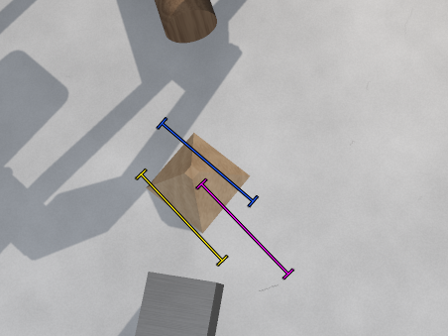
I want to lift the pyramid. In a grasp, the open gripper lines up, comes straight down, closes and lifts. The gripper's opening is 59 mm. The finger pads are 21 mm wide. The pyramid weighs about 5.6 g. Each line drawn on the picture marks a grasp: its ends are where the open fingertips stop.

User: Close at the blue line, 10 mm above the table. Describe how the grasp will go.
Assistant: It slips out of the fingers as they lift.
